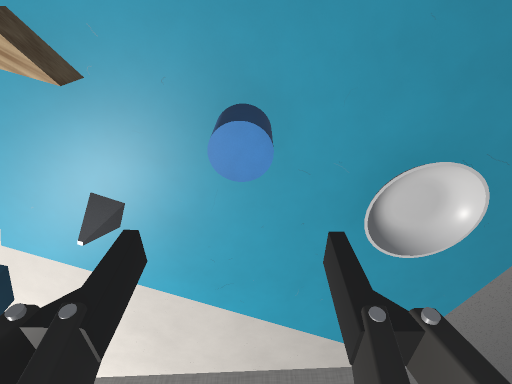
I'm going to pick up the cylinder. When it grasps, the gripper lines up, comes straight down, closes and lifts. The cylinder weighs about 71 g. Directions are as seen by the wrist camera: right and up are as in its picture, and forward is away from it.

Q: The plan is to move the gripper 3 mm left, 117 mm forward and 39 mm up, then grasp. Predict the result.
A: It slips out as the fingers close.
